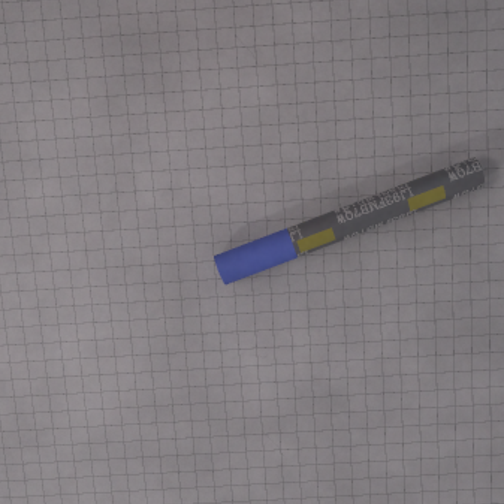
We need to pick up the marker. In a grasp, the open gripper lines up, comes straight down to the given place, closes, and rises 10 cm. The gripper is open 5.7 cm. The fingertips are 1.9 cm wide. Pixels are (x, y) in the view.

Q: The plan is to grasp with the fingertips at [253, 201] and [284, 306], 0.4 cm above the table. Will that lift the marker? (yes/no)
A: yes
